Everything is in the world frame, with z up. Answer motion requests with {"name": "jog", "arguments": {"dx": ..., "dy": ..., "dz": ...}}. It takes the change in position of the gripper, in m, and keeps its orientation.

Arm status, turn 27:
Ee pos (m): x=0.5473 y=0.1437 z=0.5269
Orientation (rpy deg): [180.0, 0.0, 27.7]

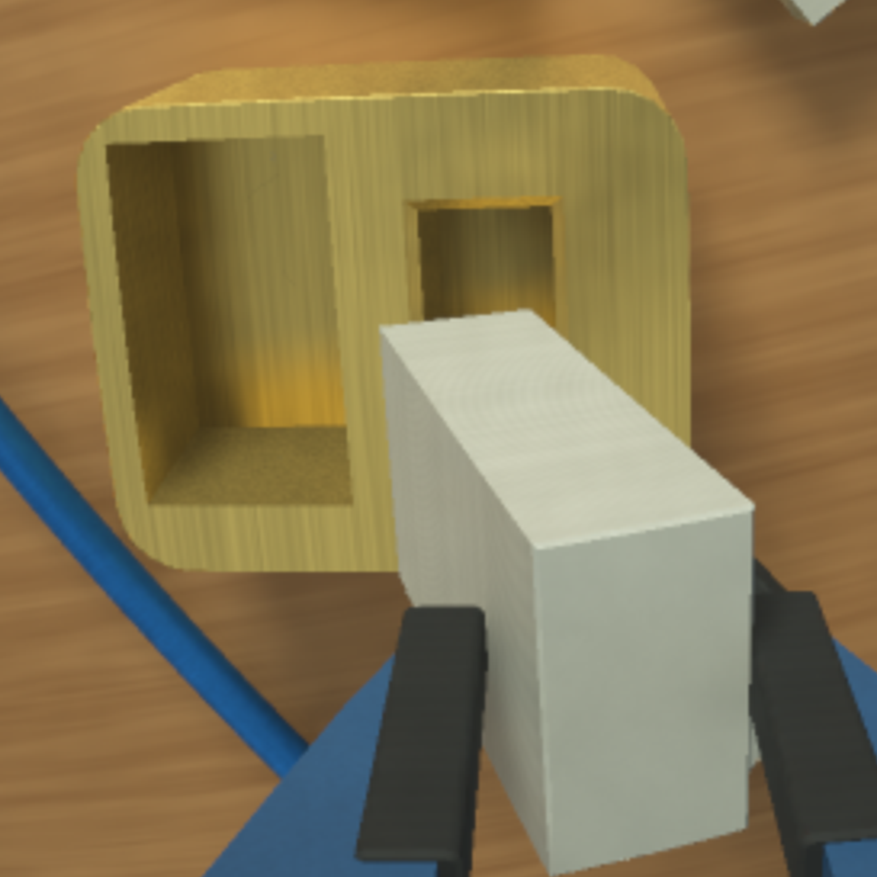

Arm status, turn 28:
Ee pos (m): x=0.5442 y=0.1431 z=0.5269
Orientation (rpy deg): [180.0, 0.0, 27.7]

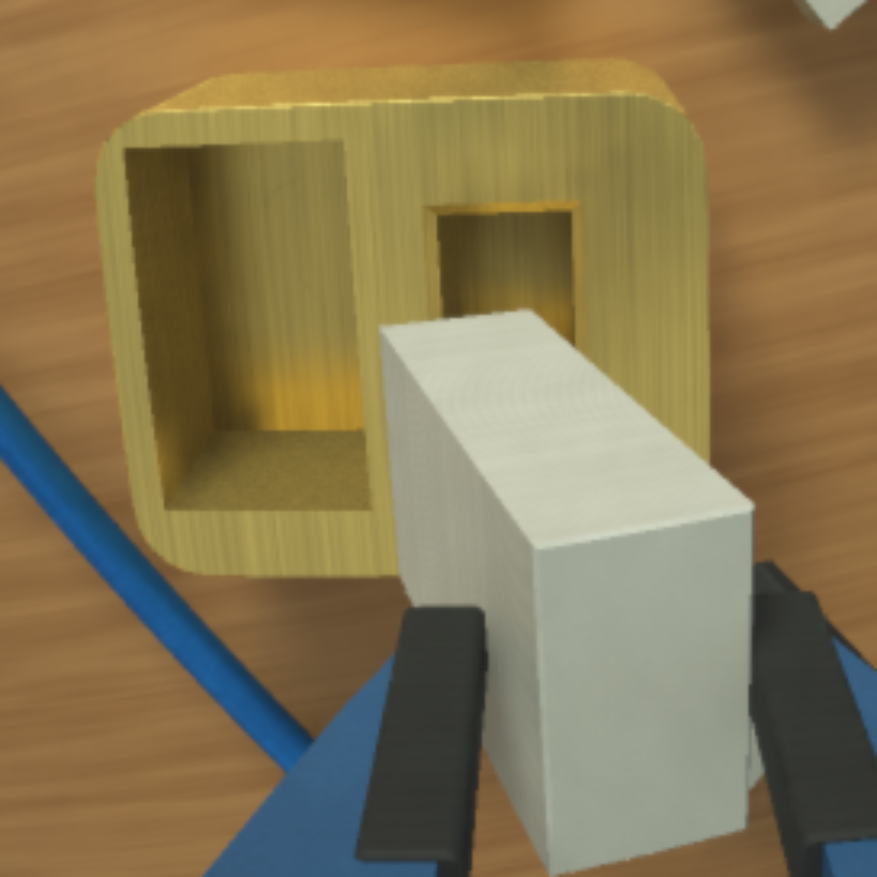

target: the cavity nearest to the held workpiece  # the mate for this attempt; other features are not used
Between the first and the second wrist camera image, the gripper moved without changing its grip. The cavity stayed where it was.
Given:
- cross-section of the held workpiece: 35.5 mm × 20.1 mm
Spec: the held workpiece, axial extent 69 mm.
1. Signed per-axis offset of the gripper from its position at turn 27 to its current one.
x=-0.0031 y=-0.0006 z=0.0000
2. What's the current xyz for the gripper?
x=0.5442 y=0.1431 z=0.5269
